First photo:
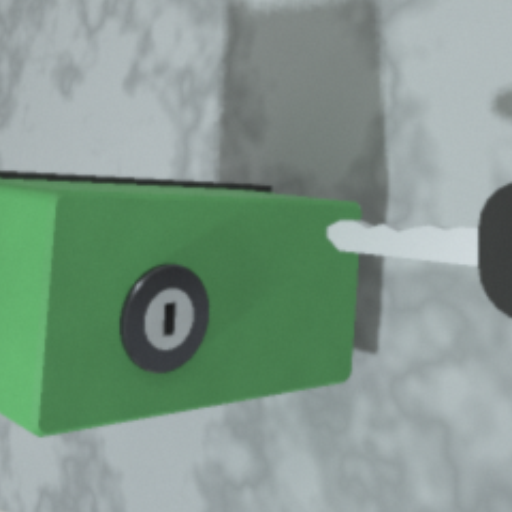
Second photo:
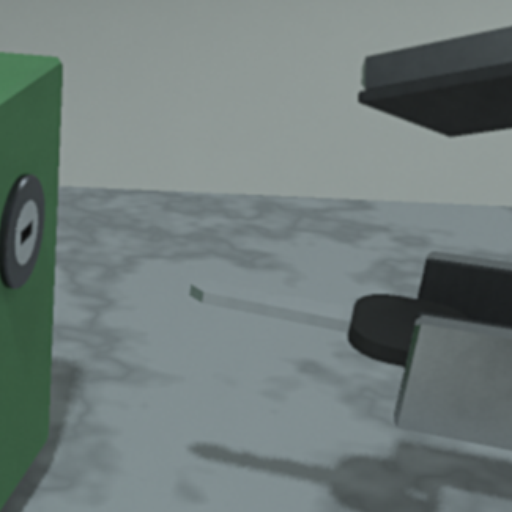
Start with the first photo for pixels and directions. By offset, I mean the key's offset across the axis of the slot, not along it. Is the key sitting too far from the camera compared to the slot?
Yes
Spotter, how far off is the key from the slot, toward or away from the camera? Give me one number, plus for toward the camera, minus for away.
-11.2 mm
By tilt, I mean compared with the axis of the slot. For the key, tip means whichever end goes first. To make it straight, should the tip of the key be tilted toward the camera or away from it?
The tip should be tilted 3.2° away from the camera.
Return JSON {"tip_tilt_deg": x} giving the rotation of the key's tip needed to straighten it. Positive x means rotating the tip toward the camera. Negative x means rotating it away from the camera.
{"tip_tilt_deg": -3.2}
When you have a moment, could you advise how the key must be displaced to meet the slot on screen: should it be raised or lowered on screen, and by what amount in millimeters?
Lowered, 23.2 mm
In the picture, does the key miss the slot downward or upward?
It misses upward in the picture.
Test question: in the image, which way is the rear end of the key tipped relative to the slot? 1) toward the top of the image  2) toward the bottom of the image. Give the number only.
1
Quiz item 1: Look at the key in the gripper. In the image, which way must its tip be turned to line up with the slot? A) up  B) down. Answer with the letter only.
A
